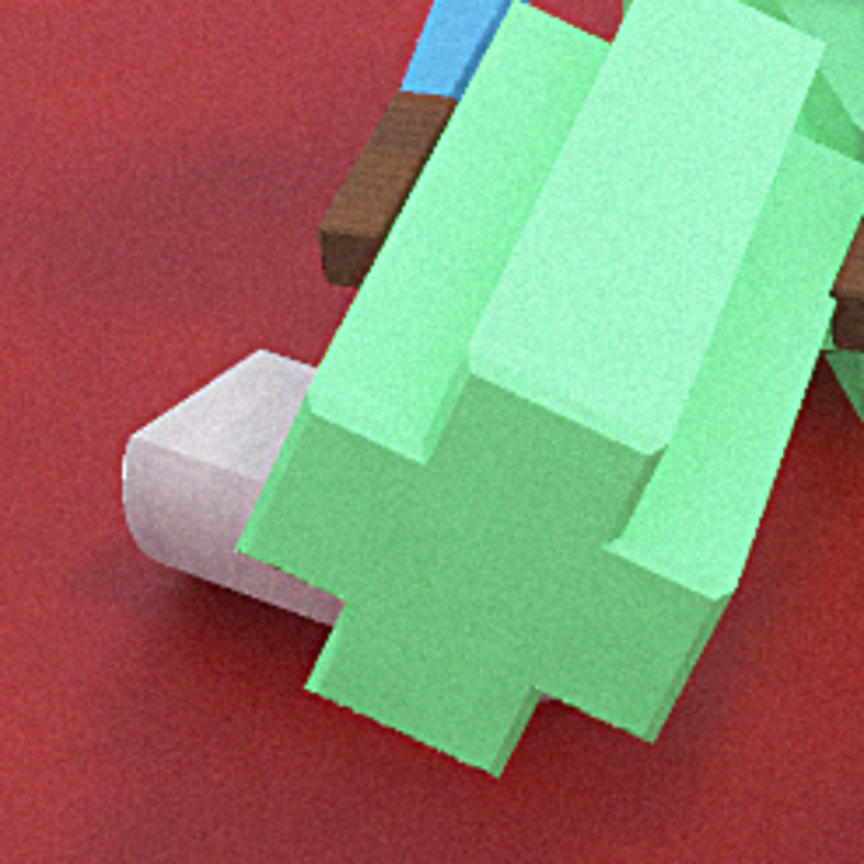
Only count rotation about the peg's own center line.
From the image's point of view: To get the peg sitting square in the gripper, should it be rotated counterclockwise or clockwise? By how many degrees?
counterclockwise, 25°
